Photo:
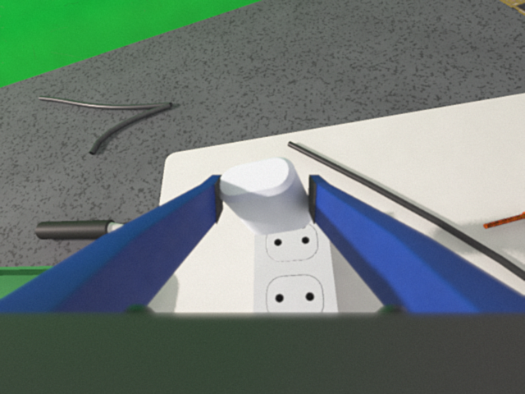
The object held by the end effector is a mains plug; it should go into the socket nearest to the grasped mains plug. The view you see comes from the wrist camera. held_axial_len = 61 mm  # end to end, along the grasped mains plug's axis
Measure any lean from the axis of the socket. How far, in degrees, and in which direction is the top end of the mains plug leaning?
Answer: 10° to the left
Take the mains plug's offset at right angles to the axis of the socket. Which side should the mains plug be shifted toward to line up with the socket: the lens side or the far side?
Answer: the far side
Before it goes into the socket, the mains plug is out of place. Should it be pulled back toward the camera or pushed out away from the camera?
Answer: Pushed out
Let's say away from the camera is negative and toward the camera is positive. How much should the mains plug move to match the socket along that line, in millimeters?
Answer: -1.3 mm
